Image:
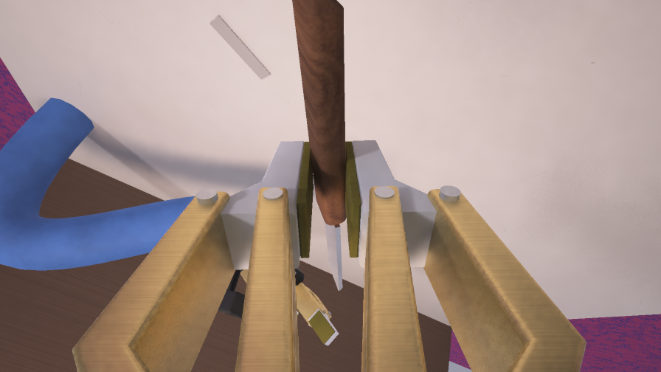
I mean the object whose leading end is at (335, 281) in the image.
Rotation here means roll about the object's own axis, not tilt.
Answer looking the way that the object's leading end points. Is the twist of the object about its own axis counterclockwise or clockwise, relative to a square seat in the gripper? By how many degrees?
18 degrees counterclockwise
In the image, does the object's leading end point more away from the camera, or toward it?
away
